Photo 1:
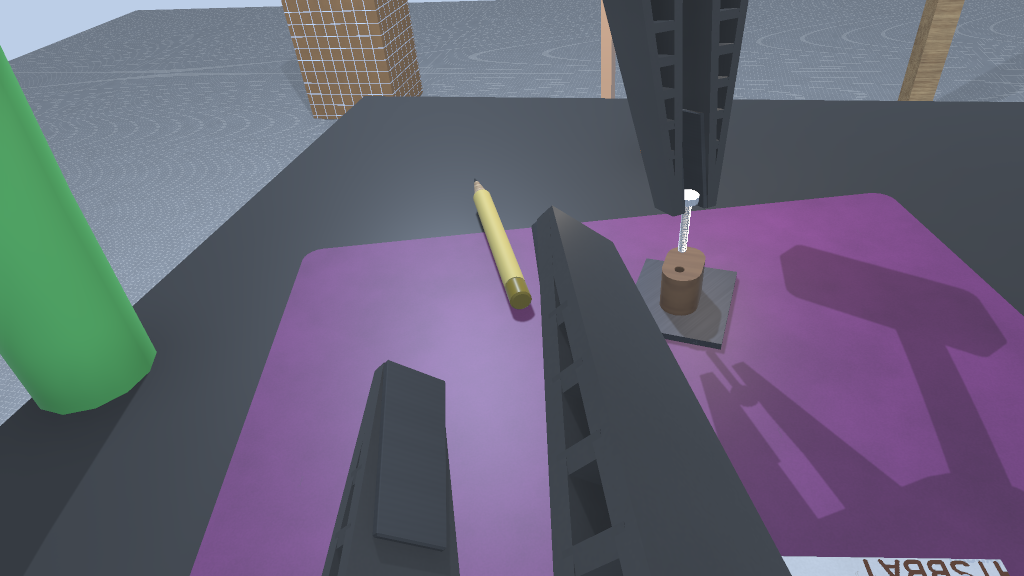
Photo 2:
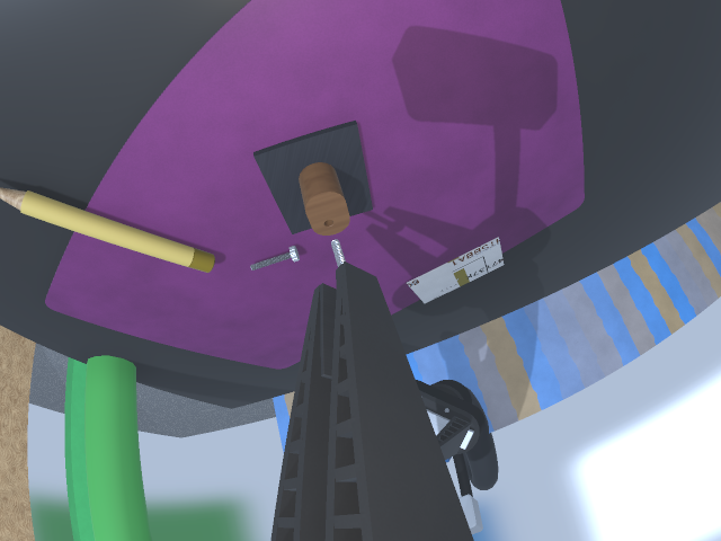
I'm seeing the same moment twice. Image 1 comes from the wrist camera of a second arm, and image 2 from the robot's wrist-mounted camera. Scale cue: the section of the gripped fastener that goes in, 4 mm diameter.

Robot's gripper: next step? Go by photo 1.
It's lined up and straight, so guide it straight in.
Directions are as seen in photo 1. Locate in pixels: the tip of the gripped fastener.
(681, 250)
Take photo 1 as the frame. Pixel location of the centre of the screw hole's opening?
(679, 269)
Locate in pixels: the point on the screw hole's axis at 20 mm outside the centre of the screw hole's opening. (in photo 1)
(682, 234)
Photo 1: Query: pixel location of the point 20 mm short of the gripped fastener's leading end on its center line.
(686, 214)
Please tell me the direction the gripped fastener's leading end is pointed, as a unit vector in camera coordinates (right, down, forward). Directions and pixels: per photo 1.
[0.07, 0.78, 0.62]
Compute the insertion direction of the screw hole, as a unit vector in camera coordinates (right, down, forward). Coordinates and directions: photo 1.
[0.08, 0.80, 0.60]
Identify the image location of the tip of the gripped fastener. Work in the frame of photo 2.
(334, 241)
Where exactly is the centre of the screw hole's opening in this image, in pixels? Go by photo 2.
(329, 223)
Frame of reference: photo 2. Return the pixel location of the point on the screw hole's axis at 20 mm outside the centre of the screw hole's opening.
(338, 256)
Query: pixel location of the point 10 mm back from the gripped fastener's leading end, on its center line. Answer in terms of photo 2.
(340, 259)
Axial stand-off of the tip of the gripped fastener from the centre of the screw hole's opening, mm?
11.5 mm
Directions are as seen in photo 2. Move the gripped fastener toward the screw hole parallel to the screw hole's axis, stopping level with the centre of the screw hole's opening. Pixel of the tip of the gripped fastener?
(329, 223)
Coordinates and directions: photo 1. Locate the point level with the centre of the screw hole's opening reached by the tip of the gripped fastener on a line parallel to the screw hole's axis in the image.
(680, 269)
